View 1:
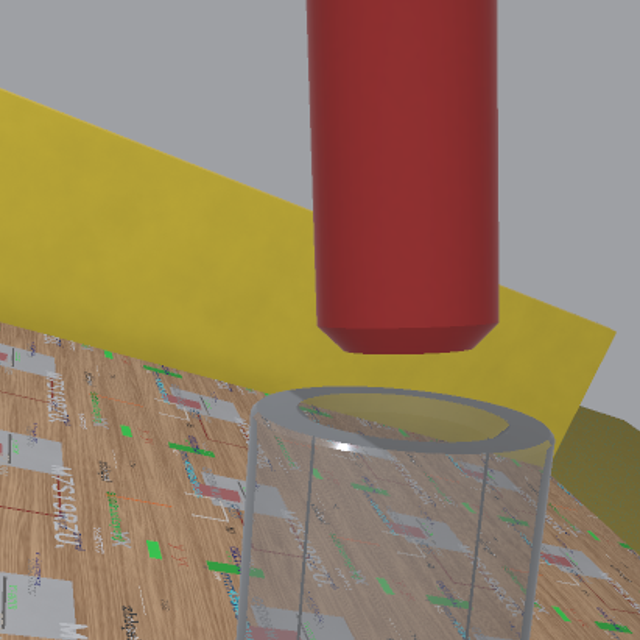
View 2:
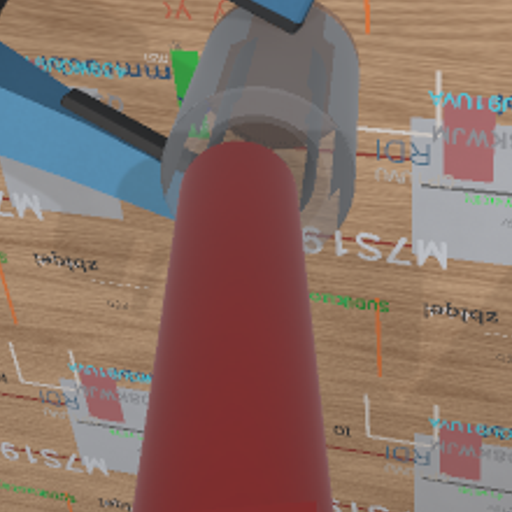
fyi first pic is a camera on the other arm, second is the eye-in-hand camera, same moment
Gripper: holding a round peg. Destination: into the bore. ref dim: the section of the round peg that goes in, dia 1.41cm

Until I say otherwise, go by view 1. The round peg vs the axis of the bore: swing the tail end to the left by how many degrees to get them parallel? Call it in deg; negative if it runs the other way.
-7
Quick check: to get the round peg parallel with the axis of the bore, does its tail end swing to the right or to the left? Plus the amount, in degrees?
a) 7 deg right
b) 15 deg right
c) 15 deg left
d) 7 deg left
a
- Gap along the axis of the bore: 5.7 mm
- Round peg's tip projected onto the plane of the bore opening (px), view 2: (243, 173)
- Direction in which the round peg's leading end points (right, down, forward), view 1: [0.02, 0.99, 0.12]
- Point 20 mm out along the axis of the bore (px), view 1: (427, 161)
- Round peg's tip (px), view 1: (408, 349)
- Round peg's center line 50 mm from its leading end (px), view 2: (235, 394)
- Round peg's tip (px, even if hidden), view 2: (238, 191)
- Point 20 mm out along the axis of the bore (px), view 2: (241, 253)
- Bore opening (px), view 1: (403, 414)
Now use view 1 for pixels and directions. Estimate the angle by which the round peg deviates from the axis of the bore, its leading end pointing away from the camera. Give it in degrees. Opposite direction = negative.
-3
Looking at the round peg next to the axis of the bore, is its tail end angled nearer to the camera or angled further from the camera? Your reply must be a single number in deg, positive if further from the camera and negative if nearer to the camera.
3
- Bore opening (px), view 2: (257, 180)
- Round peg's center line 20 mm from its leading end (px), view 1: (403, 82)
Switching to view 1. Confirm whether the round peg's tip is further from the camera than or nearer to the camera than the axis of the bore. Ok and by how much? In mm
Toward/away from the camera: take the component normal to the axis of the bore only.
Nearer, 2.0 mm
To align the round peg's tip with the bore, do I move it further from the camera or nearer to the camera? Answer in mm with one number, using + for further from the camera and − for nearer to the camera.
2.0
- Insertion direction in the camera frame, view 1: [-0.09, 0.98, 0.17]
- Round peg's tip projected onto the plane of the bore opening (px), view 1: (401, 419)
